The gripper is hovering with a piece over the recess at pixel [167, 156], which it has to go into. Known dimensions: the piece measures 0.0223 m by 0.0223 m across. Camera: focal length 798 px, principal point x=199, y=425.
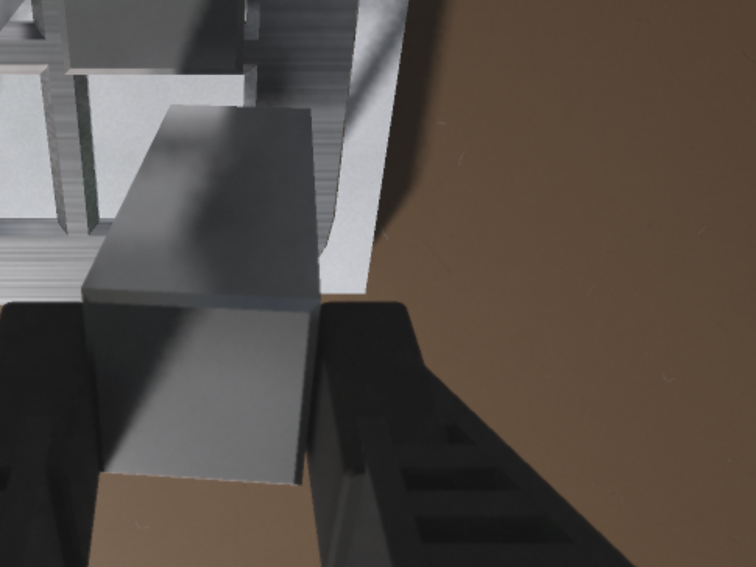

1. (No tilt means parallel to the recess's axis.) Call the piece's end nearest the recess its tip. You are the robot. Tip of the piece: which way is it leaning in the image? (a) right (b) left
a
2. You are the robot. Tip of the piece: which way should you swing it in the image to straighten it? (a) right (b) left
b
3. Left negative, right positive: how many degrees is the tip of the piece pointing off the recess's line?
6°
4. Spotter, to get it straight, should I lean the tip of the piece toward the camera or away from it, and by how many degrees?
Toward the camera, 3°
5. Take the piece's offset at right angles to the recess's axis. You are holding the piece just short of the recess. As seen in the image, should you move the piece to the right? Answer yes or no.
No
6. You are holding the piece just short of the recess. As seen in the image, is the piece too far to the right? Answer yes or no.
Yes
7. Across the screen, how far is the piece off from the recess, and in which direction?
12.3 mm to the right
